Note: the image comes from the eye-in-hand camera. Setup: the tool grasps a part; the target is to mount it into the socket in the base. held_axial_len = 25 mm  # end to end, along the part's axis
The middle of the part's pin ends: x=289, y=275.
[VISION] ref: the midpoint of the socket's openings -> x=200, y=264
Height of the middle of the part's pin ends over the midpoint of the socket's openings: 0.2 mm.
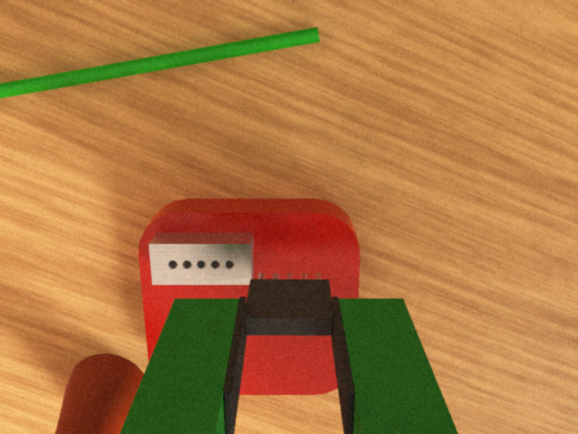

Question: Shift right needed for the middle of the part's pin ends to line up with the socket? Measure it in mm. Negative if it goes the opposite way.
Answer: -22.1
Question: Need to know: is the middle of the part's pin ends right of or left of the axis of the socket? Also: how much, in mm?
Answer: Right, 22.1 mm
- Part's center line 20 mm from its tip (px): x=289, y=315
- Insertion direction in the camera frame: [0.01, -0.33, 0.94]
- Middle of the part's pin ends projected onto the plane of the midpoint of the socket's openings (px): x=289, y=274
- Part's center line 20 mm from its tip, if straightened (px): x=289, y=314
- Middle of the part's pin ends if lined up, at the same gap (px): x=200, y=265
